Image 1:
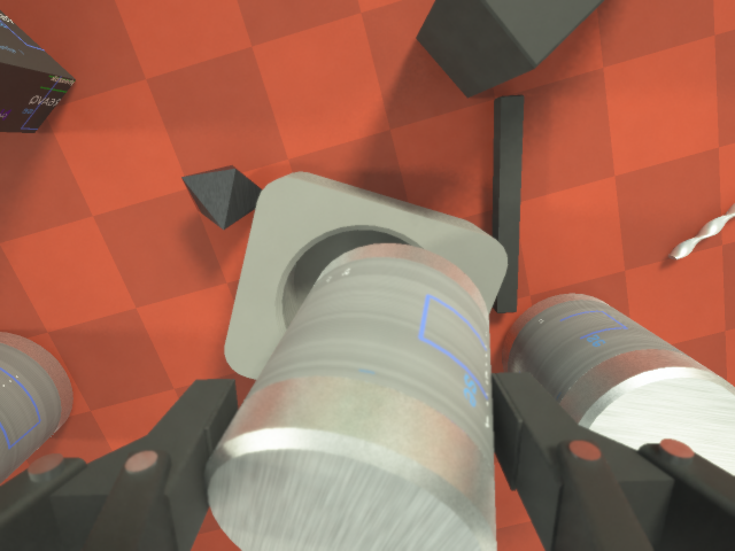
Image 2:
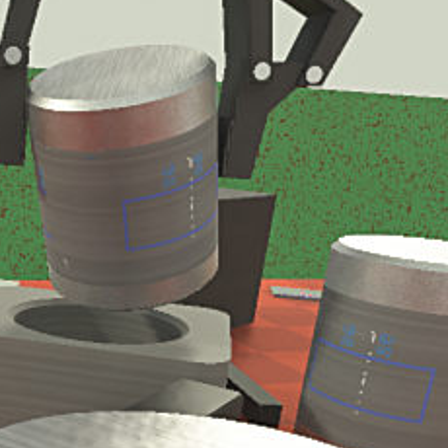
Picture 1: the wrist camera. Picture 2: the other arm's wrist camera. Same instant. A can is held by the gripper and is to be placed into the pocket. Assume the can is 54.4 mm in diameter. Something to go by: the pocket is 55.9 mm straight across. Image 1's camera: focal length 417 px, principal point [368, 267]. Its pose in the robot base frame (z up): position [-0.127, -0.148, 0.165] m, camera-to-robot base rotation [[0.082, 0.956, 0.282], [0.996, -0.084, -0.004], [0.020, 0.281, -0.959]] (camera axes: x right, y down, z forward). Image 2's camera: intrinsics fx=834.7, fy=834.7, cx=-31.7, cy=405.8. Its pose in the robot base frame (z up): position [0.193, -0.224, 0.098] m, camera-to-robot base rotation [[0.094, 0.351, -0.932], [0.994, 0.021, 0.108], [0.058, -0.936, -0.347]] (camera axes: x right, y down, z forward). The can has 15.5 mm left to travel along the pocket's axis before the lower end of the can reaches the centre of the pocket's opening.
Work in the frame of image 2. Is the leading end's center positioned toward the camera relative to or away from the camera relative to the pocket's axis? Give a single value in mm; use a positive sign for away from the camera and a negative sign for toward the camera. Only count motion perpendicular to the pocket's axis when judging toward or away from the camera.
6
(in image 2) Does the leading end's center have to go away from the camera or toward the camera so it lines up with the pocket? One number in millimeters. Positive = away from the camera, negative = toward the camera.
-6
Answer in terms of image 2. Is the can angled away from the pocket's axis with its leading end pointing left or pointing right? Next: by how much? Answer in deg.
11° right
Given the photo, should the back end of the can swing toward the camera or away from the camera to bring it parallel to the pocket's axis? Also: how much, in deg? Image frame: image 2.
18° away
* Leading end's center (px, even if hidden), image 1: [397, 318]
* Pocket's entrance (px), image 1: [362, 310]
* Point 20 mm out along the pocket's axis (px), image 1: [362, 336]
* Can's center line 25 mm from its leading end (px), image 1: [381, 378]
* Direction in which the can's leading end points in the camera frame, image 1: [0.22, -0.51, 0.83]
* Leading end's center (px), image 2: [132, 272]
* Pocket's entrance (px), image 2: [97, 319]
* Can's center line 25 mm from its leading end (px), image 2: [127, 201]
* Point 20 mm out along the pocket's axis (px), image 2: [104, 259]
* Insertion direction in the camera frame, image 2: [-0.06, 0.94, 0.35]
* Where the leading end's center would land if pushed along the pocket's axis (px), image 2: [127, 318]
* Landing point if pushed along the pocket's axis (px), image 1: [393, 300]
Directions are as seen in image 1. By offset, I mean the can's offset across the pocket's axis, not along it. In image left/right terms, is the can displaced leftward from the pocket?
No
